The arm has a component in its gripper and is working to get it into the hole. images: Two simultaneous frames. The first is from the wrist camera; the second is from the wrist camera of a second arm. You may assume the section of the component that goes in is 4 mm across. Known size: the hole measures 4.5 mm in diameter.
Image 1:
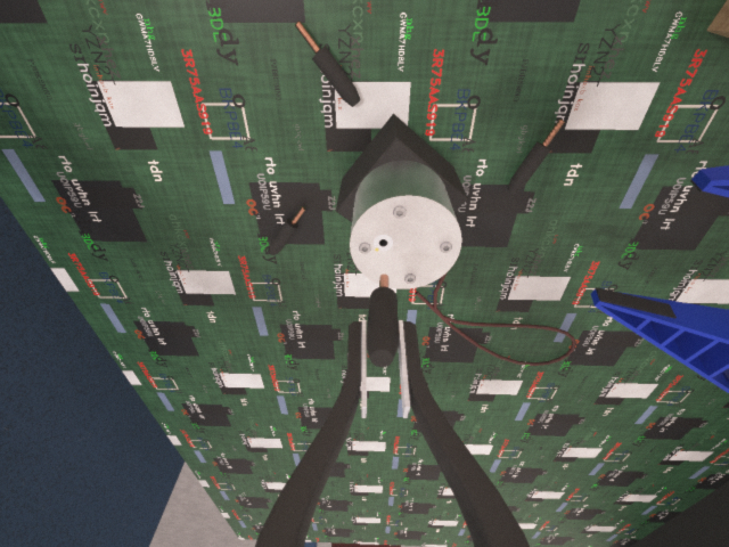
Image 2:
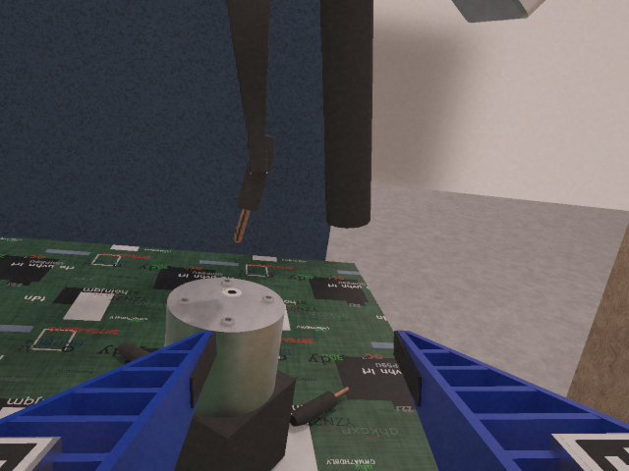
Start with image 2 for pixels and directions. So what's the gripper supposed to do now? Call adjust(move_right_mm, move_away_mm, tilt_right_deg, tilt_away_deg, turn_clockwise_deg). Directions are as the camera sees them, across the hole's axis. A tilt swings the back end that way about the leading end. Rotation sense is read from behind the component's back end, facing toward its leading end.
adjust(0.1, 0.1, -11, -2, 0)
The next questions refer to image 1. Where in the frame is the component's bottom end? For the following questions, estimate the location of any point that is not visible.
(384, 277)
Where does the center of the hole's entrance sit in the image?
(383, 242)
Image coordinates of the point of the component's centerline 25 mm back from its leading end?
(383, 308)
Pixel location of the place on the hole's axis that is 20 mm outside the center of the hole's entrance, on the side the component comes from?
(383, 266)
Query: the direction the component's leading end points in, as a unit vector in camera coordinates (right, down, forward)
[0.07, -0.46, 0.89]
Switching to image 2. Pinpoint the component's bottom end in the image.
(236, 241)
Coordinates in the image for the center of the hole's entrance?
(232, 292)
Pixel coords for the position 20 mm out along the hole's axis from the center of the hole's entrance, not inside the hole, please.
(235, 255)
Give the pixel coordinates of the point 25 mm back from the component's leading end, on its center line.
(250, 193)
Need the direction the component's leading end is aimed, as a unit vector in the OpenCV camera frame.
[-0.31, 0.92, 0.24]
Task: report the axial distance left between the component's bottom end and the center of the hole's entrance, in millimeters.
27.7
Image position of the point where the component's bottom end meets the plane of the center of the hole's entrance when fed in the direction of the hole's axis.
(231, 292)
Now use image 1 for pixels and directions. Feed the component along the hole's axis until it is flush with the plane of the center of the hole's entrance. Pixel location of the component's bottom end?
(383, 243)
